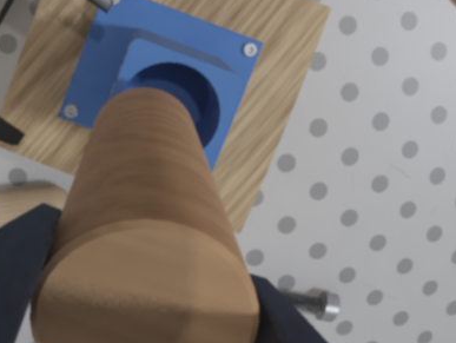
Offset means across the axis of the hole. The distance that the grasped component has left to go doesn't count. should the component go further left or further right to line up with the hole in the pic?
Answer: further right
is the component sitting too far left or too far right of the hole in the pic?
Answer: too far left
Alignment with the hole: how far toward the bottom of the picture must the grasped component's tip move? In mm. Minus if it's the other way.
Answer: -6.4
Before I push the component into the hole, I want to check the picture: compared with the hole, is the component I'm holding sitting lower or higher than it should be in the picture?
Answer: lower
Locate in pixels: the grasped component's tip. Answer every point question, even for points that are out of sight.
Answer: (143, 137)
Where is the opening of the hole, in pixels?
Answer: (168, 113)
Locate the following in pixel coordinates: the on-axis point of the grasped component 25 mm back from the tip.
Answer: (143, 154)
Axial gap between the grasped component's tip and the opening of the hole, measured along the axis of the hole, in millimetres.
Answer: Unclear when looking along the axis: roughly 0 to 17 mm. A side view would help.
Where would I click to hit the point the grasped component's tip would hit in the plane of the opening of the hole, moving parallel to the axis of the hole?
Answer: (143, 129)
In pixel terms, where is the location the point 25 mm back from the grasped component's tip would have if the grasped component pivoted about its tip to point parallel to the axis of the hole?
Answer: (143, 154)
